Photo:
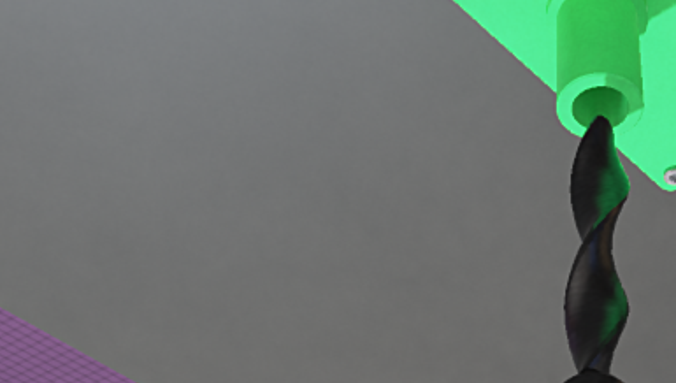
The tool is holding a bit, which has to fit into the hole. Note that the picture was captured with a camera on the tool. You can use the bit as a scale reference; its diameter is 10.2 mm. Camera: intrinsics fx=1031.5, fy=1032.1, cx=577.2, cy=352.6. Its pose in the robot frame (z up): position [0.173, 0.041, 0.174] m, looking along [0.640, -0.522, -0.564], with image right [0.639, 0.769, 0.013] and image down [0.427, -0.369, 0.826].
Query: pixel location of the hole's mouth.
x=600, y=108
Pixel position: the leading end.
x=601, y=136
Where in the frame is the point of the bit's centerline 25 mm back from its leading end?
x=598, y=246
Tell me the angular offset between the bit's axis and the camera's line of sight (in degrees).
44.2
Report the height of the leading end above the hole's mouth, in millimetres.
7.7
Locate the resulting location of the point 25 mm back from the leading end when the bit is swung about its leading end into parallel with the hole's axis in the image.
x=605, y=245
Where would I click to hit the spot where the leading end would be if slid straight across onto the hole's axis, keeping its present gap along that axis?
x=601, y=139
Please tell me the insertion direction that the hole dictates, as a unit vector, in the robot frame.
[0.00, 0.00, -1.00]
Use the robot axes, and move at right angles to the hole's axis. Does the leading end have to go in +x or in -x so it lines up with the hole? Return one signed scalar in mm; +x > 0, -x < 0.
+0.5
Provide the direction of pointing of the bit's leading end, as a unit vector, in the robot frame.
[0.02, 0.04, -1.00]
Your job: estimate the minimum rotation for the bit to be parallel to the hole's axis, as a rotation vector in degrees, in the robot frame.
[-2, 1, 0]
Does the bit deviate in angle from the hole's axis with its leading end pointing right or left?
Right
